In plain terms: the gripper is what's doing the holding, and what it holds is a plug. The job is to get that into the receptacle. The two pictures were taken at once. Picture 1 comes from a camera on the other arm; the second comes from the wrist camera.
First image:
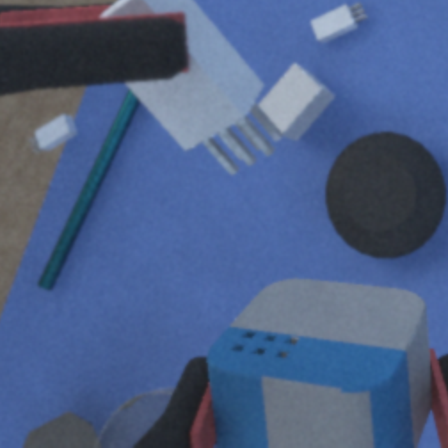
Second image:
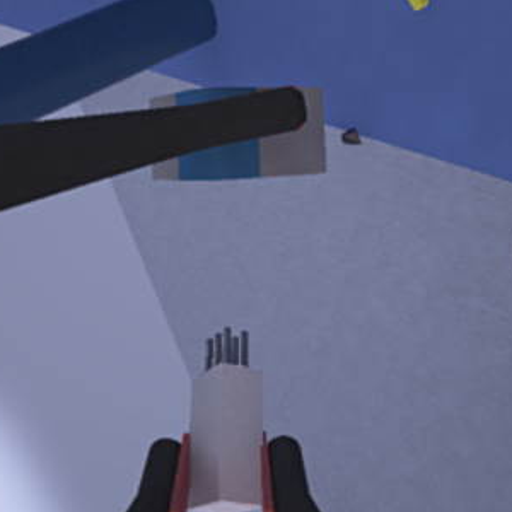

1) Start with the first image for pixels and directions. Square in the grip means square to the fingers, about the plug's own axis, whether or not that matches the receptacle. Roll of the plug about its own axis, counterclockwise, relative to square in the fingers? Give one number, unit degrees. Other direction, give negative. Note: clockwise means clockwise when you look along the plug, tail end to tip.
-30

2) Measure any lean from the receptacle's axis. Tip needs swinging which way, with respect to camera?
Toward the camera.

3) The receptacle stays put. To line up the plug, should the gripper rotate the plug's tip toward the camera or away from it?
Rotate the tip 4° toward the camera.

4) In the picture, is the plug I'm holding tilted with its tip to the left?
No

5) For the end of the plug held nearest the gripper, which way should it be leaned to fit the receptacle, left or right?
right

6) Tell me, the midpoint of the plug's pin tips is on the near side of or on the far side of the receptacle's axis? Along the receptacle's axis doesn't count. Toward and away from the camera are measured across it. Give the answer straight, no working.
Near side

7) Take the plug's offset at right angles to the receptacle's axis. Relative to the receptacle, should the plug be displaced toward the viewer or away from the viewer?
Away from the viewer

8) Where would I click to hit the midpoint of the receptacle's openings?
(265, 343)

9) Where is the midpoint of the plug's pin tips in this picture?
(257, 154)

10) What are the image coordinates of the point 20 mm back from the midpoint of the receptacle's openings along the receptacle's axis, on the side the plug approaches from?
(251, 213)

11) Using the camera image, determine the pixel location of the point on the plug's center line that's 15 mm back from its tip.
(188, 74)

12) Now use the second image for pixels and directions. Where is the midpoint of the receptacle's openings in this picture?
(223, 178)

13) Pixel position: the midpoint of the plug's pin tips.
(226, 335)

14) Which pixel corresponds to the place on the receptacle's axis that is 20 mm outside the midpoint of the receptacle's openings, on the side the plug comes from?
(228, 289)

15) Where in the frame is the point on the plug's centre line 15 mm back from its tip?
(225, 422)

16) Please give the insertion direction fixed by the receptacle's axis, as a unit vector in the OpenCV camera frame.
[-0.04, -1.00, 0.04]

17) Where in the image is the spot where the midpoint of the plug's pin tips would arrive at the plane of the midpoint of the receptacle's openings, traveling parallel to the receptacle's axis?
(220, 178)

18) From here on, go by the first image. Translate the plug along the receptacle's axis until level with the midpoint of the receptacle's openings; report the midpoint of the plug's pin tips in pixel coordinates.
(276, 344)

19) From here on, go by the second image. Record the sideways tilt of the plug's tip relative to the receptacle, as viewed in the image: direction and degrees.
Right, 3°

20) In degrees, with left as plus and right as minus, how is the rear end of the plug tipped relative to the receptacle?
+3°

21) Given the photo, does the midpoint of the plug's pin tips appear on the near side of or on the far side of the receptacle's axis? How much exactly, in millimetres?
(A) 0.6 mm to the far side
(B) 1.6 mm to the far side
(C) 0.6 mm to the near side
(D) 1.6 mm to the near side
B

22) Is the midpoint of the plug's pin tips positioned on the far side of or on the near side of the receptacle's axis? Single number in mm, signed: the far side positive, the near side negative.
1.6

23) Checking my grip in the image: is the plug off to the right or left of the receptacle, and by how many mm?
Left, 0.7 mm

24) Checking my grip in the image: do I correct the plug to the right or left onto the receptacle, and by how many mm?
Right, 0.7 mm

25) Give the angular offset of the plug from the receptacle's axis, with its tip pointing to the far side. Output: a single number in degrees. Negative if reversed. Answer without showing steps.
33

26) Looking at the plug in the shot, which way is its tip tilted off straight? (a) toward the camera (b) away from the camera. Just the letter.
b
